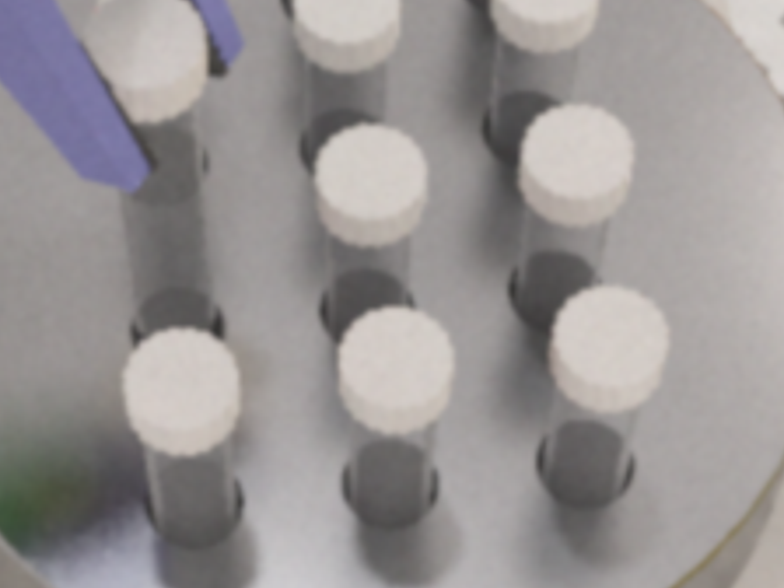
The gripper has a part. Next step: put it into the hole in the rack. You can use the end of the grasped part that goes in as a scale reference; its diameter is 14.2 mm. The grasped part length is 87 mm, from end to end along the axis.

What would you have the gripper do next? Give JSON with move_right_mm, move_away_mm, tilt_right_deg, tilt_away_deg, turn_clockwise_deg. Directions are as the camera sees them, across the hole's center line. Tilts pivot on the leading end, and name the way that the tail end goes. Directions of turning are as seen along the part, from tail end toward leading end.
{"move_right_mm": 0.3, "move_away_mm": 0.1, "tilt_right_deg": 0, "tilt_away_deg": 0, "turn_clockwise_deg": 0}
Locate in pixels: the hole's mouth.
(178, 329)
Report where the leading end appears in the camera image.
(174, 314)
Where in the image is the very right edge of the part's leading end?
(211, 309)
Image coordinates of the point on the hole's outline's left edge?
(130, 334)
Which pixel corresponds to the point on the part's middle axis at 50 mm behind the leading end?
(158, 167)
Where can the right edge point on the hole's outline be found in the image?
(225, 324)
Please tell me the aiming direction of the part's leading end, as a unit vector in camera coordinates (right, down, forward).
[0.03, 0.45, 0.89]
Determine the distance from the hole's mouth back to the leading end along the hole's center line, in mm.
6.1 mm
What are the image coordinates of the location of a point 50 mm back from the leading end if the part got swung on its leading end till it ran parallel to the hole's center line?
(158, 168)
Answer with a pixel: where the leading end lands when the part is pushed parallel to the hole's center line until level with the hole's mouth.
(176, 329)
